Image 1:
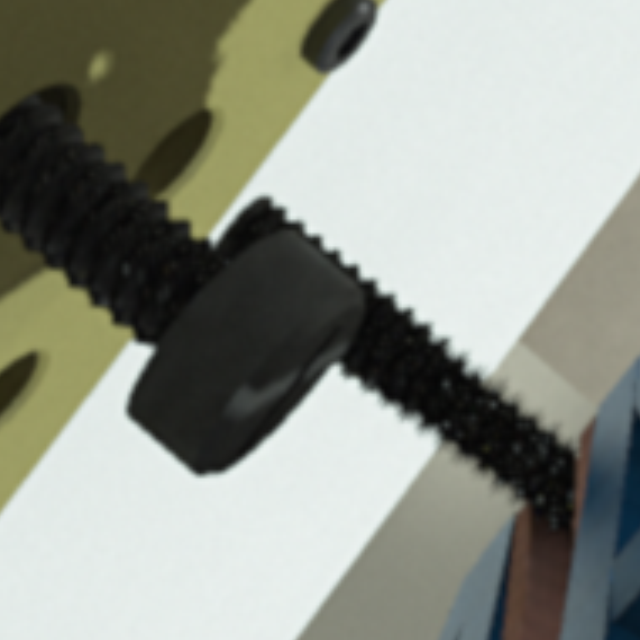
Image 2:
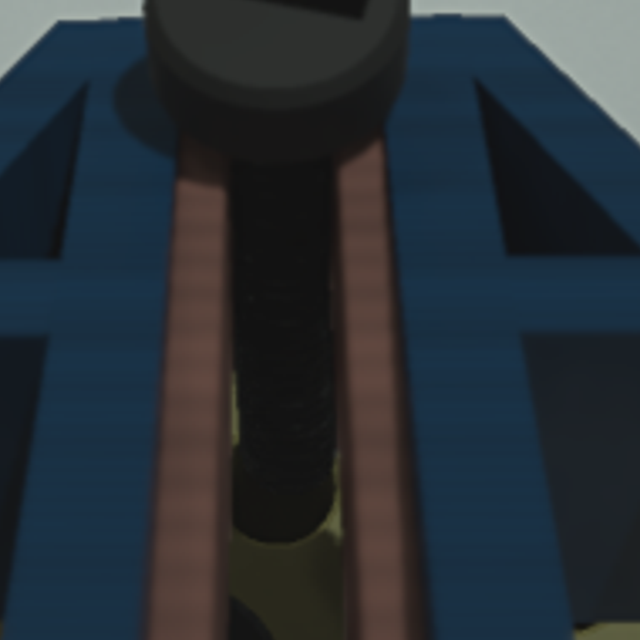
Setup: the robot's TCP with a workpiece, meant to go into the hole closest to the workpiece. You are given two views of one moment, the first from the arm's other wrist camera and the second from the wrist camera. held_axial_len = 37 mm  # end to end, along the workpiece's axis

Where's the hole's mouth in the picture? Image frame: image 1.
(173, 164)
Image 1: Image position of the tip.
(236, 232)
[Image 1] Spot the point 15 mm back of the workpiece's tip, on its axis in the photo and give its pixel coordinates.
(483, 425)
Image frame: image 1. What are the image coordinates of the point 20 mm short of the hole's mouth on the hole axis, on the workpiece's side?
(491, 435)
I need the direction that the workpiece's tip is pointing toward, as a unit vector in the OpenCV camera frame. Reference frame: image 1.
[-0.79, -0.61, 0.00]
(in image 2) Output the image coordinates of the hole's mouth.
(276, 483)
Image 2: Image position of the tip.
(288, 452)
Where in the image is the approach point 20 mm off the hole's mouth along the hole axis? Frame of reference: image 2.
(279, 312)
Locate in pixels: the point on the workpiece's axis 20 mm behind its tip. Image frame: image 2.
(283, 246)
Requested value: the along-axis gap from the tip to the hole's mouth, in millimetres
4
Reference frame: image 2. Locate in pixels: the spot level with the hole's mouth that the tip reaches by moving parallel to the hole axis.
(287, 484)
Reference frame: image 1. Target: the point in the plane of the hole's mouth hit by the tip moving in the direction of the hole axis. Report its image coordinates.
(167, 173)
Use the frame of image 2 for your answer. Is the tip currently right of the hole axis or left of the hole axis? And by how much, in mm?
1 mm right
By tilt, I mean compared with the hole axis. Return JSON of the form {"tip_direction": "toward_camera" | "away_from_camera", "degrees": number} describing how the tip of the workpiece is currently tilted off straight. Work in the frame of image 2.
{"tip_direction": "toward_camera", "degrees": 2.8}
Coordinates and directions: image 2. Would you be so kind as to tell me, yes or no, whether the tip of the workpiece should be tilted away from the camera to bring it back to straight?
Yes
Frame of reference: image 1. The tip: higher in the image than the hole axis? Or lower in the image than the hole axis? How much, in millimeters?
1 mm lower
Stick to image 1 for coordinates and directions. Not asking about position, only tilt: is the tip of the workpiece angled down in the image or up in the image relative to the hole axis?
Down
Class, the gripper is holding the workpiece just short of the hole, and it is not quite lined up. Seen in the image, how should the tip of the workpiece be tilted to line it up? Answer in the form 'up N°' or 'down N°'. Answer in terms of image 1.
up 2.6°
